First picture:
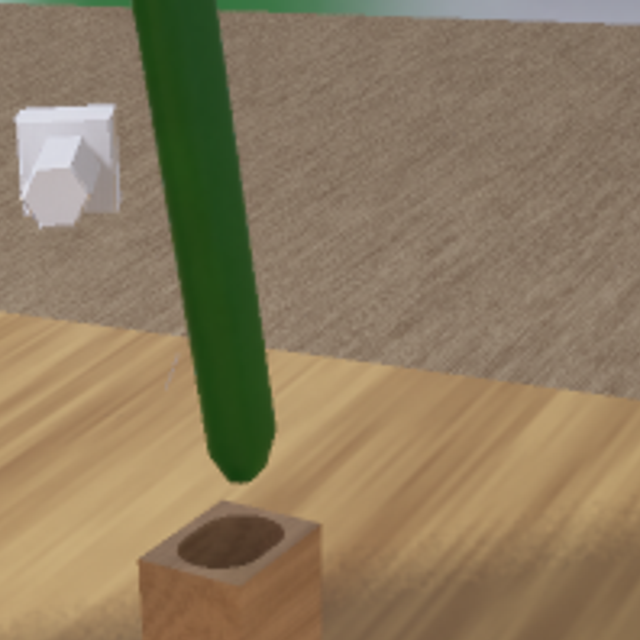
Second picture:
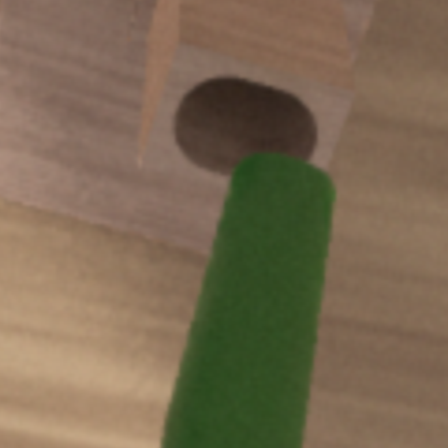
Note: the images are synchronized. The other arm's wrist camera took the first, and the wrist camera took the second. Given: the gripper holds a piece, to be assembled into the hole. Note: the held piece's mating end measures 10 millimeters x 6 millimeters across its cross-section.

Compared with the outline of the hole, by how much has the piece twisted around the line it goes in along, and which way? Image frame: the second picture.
Anticlockwise, 4°.
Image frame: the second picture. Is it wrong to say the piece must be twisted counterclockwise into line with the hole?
Yes
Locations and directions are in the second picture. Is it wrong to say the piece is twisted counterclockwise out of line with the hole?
No
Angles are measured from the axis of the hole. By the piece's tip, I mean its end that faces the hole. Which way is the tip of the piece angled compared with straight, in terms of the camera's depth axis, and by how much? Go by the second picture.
Away from the camera, 6°
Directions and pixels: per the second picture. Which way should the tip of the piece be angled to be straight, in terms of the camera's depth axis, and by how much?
Toward the camera, 6°
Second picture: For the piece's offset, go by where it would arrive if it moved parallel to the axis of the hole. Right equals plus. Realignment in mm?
-3.7 mm
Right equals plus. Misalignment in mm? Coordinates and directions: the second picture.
3.7 mm
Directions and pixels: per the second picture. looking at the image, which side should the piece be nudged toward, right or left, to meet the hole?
left
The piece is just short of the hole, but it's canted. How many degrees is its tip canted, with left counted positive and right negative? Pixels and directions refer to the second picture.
-6°
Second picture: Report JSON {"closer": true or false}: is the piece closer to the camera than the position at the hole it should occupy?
{"closer": false}
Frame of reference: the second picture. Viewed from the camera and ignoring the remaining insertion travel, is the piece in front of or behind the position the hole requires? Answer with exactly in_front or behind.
behind
